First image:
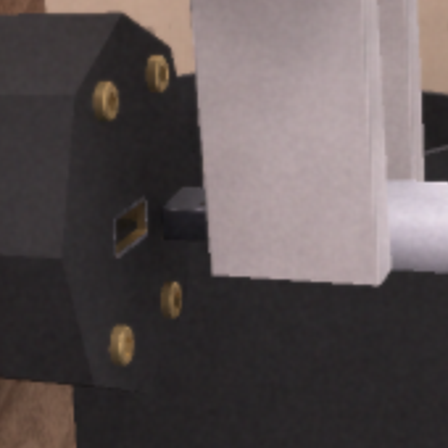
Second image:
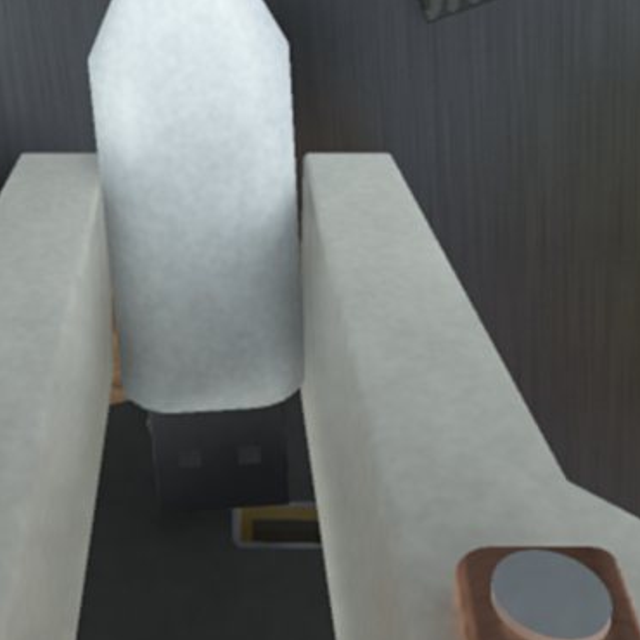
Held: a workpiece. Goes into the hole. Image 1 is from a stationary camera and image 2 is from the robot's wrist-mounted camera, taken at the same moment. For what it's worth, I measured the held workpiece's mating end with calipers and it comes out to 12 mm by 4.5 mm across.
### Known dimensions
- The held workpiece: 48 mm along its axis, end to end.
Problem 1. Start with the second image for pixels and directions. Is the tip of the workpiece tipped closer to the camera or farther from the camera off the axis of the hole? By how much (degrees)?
Closer, 1°
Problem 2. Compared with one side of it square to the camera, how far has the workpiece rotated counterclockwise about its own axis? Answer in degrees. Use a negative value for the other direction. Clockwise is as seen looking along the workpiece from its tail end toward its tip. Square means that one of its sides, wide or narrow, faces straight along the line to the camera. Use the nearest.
-2
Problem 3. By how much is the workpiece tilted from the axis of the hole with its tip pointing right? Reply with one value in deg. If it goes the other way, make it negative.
4
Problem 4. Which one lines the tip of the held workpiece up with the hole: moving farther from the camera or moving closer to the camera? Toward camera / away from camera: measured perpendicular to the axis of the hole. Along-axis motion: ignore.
Farther
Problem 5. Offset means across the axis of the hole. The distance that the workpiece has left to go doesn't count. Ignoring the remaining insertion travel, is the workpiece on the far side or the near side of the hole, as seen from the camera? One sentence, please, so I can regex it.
It is on the near side.
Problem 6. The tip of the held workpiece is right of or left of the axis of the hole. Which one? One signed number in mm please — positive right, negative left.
-7.6
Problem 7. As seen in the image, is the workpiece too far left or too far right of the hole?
Too far left
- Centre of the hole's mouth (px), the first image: (130, 226)
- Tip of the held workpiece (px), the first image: (171, 212)
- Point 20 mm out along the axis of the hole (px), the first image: (271, 234)
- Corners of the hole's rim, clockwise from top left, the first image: (114, 221), (143, 200), (145, 232), (116, 255)
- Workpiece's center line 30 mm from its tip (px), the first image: (388, 223)
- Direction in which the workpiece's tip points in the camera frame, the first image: [-0.91, 0.00, 0.41]
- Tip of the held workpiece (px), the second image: (223, 494)
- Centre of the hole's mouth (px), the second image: (304, 524)
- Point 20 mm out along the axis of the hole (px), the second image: (311, 335)
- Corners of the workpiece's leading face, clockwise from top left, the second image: (159, 482), (286, 474), (290, 507), (157, 515)
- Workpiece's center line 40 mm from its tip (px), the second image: (190, 78)
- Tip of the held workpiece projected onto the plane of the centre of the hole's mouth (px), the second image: (223, 526)
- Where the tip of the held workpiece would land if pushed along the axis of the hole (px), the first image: (148, 211)
